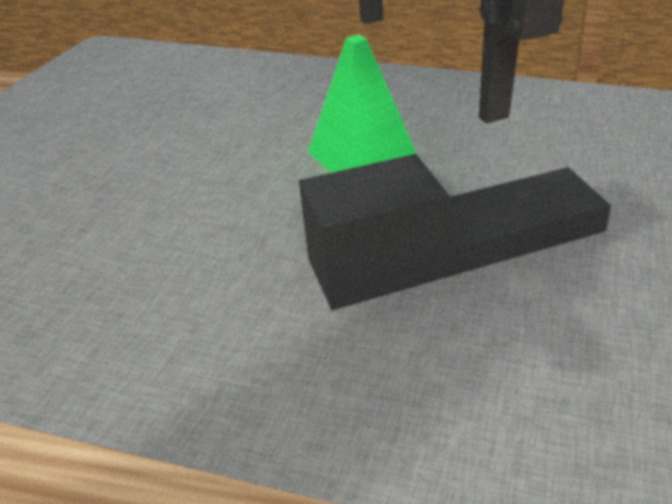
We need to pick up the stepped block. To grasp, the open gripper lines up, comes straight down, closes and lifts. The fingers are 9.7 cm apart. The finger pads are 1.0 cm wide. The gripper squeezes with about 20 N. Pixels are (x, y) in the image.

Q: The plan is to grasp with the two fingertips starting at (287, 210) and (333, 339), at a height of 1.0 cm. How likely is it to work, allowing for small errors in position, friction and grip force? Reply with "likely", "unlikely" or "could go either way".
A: could go either way
